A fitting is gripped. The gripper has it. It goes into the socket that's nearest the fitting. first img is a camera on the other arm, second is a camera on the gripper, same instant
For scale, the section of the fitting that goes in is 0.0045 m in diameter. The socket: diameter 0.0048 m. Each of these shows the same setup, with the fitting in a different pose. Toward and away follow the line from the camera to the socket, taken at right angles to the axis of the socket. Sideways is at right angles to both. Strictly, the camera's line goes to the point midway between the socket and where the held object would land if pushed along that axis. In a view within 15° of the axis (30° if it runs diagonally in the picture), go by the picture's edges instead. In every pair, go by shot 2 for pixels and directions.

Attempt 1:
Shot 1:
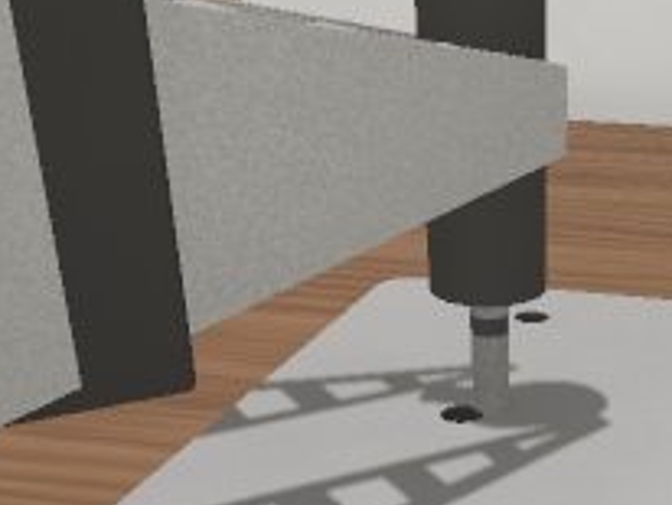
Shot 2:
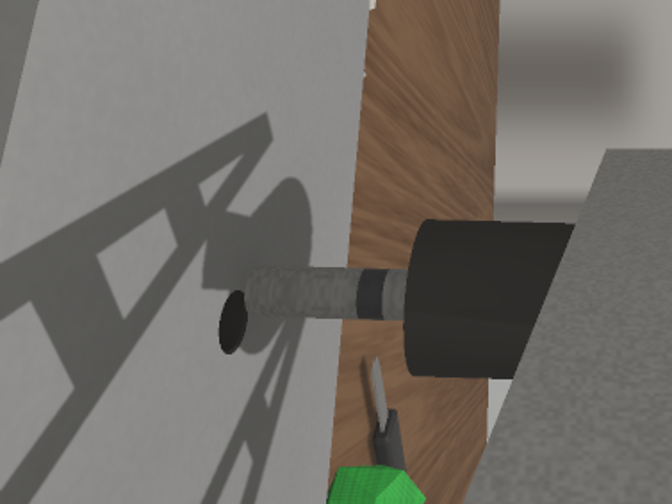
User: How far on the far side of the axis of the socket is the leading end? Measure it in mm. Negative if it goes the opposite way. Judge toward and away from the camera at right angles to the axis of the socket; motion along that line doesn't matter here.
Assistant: 3
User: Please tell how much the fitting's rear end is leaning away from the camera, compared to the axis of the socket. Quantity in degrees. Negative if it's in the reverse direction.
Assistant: -1
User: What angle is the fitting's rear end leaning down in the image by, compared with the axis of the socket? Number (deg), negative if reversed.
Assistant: 2
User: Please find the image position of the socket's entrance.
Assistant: (233, 321)

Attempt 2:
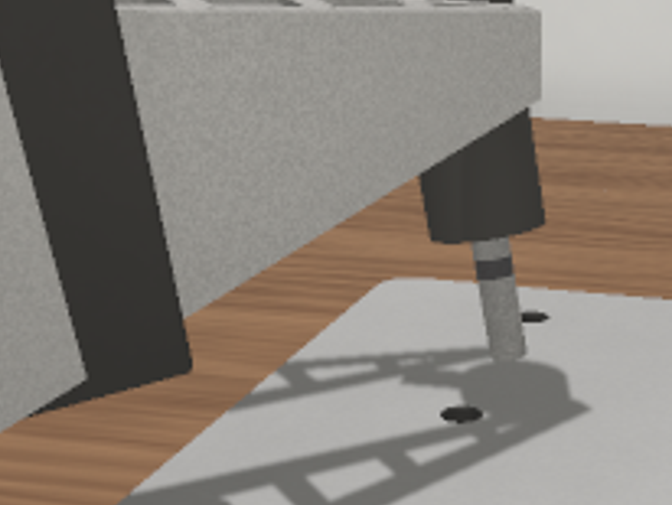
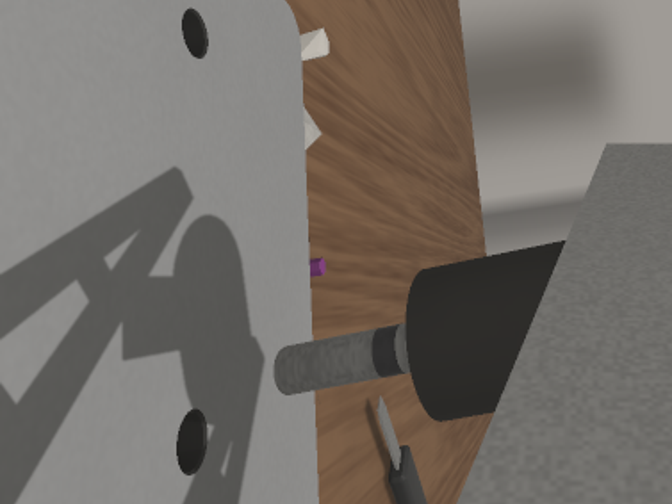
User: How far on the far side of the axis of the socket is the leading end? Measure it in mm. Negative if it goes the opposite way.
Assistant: 5
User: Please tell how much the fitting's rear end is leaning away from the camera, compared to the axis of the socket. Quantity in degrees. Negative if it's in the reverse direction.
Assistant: -10
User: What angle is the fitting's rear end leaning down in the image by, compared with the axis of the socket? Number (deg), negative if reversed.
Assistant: -2
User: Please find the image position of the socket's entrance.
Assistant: (192, 441)

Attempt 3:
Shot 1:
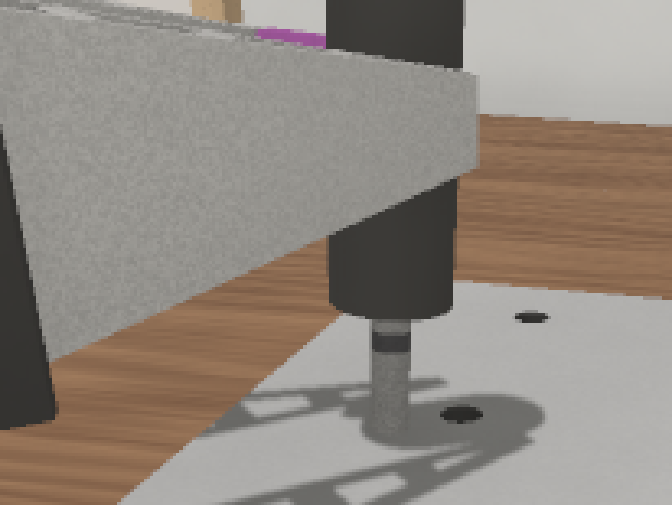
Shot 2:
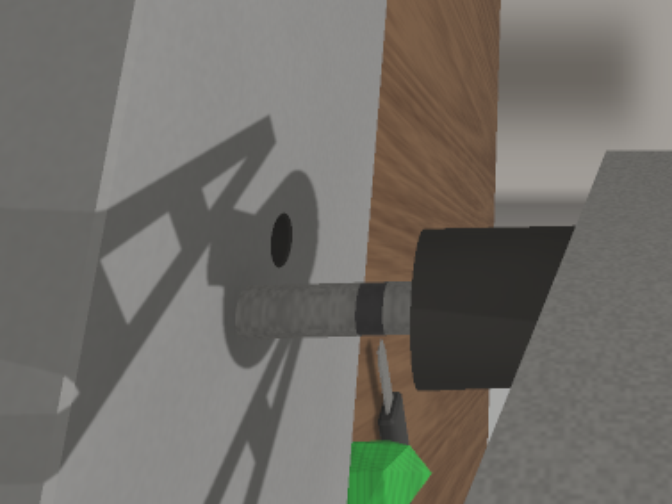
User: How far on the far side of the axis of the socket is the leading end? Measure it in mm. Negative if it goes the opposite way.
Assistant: -7
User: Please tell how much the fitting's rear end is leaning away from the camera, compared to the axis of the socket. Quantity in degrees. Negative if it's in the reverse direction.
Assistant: 3
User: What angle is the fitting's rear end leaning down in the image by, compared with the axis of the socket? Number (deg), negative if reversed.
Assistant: -1
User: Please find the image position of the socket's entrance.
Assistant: (281, 240)

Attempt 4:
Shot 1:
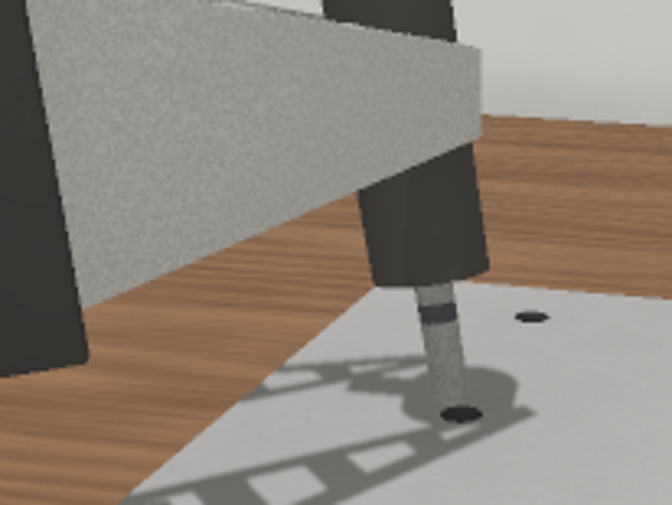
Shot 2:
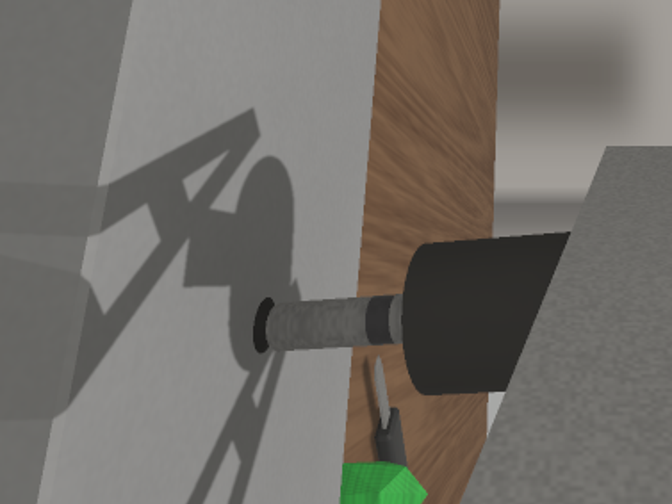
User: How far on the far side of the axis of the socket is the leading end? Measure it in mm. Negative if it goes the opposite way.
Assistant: -1
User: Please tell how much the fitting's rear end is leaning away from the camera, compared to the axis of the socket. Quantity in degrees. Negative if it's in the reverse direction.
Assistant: -9
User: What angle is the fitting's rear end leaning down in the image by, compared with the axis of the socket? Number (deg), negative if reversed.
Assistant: -3
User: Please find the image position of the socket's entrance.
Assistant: (265, 325)
